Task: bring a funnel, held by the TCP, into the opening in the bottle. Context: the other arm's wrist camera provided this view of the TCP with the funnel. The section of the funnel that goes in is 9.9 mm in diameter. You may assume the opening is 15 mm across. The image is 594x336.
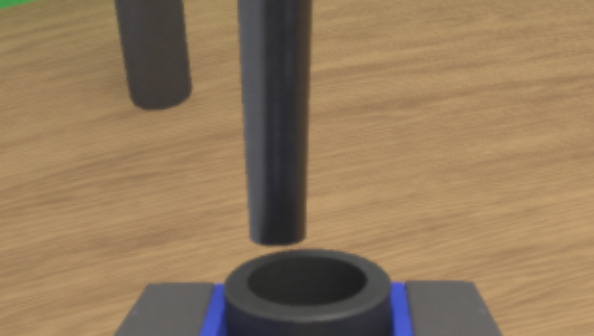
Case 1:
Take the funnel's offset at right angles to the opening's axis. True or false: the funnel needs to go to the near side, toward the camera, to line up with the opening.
True
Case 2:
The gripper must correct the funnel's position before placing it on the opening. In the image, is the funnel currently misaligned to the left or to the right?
To the left
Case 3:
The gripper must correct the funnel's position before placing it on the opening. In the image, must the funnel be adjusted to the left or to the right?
To the right
